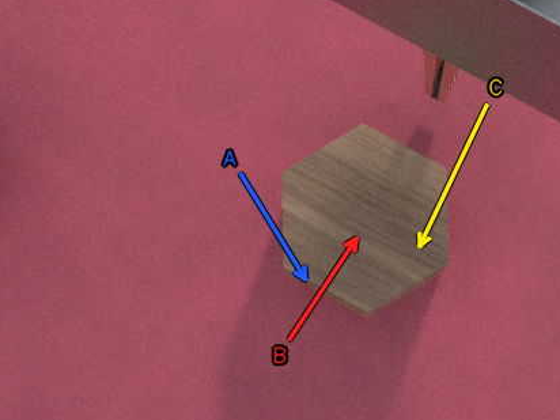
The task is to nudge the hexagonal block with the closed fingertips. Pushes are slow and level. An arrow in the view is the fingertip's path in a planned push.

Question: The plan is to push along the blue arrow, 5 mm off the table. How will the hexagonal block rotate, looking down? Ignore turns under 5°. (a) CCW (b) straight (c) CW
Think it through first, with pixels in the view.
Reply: The push goes from (240, 174) to (305, 279).
In the view, it goes mostly down.
The center of mass is at (365, 225). Projected to the push's height, it's at (365, 230).
The push's line passes left of the center of mass.
Pushing down, left of the center of mass, turns it counterclockwise.
Answer: a
